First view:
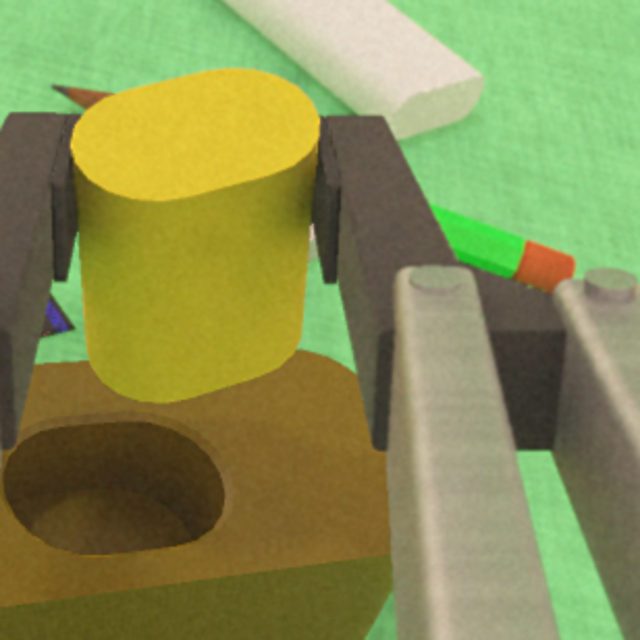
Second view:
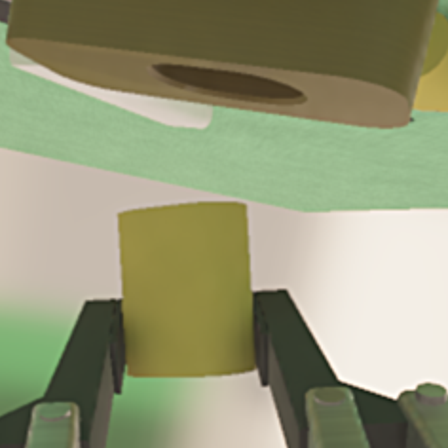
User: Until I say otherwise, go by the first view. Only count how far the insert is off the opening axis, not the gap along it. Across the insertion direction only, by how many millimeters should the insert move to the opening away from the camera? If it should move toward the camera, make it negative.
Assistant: -4 mm
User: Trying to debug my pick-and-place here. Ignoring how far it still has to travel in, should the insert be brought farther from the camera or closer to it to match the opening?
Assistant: Closer
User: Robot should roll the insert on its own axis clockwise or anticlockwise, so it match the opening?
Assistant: clockwise
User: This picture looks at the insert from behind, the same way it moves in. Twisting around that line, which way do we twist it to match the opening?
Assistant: Clockwise.
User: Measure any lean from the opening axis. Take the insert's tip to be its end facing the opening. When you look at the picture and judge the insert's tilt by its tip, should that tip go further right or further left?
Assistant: The tip should go further left.
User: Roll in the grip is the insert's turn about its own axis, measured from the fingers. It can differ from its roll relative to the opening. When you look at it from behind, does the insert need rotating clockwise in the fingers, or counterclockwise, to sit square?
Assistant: clockwise
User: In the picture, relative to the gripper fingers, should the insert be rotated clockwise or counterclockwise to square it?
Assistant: It should be rotated clockwise.
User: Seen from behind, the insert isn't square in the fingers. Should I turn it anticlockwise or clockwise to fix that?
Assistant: clockwise
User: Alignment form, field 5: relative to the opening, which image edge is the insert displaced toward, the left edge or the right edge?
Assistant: Right edge
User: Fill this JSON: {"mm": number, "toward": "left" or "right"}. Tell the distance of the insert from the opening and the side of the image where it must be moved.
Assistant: {"mm": 3, "toward": "left"}
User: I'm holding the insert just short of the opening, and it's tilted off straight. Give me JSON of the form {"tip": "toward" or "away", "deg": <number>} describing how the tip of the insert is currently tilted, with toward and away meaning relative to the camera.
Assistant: {"tip": "away", "deg": 10}
